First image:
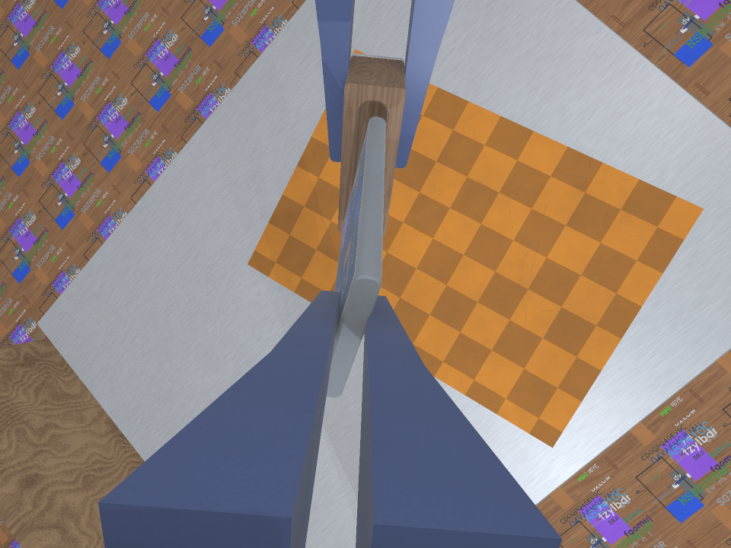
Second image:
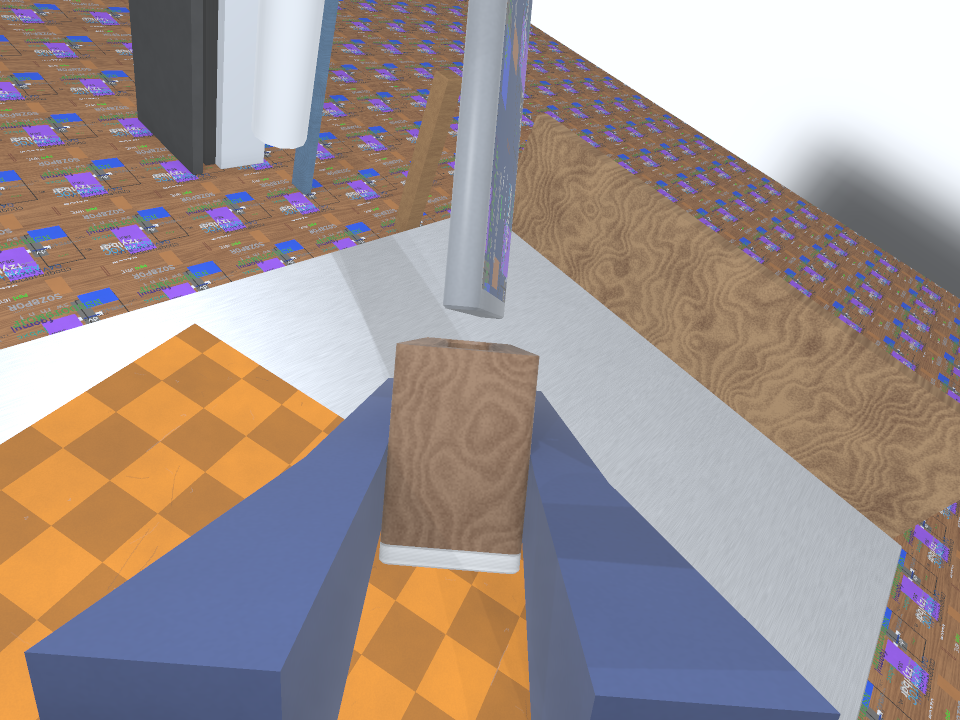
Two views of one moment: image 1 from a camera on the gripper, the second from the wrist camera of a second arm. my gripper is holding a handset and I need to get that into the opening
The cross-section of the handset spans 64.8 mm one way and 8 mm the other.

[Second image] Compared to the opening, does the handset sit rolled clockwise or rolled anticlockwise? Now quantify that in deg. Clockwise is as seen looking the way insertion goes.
8° clockwise
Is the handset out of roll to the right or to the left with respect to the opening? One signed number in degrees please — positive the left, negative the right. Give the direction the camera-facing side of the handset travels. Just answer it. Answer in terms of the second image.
8
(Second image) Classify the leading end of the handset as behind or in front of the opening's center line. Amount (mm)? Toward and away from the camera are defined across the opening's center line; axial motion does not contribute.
0 mm
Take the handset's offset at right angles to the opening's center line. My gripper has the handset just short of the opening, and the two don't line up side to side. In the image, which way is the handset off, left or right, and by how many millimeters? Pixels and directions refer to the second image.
Right, 2 mm
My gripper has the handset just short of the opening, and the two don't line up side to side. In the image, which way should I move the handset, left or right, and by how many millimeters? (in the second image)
Left, 2 mm
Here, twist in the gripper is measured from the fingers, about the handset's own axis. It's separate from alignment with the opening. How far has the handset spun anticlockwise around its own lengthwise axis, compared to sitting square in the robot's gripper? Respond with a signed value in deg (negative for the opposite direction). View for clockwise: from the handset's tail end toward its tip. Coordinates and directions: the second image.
-8
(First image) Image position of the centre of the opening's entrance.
x=367, y=169
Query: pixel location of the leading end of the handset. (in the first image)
x=363, y=177
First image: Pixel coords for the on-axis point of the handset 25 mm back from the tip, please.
x=360, y=205
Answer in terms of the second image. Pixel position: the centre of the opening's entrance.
x=468, y=344
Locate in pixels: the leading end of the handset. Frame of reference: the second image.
x=478, y=314
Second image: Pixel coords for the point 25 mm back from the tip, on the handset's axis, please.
x=487, y=219
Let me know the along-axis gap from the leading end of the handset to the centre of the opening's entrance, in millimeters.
8
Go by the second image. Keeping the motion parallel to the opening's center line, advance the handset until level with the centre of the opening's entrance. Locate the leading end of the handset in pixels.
x=476, y=344
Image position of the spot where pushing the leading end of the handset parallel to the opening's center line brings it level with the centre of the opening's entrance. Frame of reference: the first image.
x=363, y=169
